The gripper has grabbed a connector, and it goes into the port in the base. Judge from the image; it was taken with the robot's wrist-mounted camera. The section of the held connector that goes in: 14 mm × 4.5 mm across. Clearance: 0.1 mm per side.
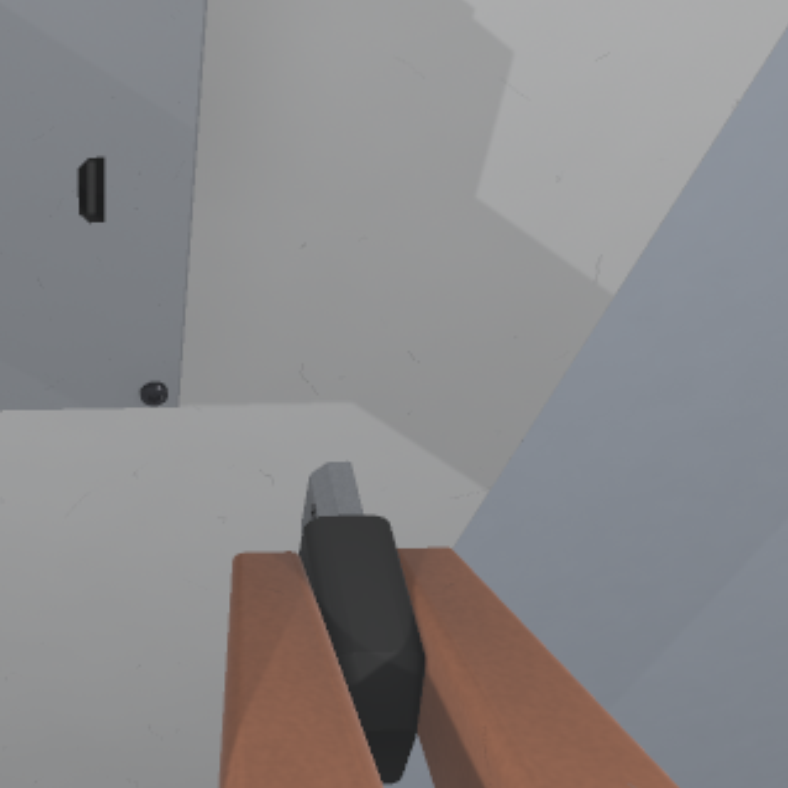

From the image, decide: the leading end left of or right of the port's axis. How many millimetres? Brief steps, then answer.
Leading end at (323, 498), port at (91, 190)
Gap along the axis ≈ 77.8 mm
Pushed straight in, it lands at (242, 136)
Its miss has a component of 156.0 px right
Scale that way ≈ 5.76 px/mm
Offset = 156.0 / 5.76 = 27.1 mm
Answer: right, 27.1 mm

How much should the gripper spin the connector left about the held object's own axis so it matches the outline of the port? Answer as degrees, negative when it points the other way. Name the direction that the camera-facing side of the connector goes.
-1

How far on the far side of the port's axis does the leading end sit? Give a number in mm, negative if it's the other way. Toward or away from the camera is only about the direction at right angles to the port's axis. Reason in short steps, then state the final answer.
Leading end at (323, 498), port at (91, 190)
Gap along the axis ≈ 77.8 mm
Pushed straight in, it lands at (242, 136)
Its miss has a component of 34.0 px toward the camera
Scale that way ≈ 4.73 px/mm
Offset = 34.0 / 4.73 = 7.2 mm
Answer: -7.2
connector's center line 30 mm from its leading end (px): (376, 741)
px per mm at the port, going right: 5.6
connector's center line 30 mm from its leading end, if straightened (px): (378, 741)
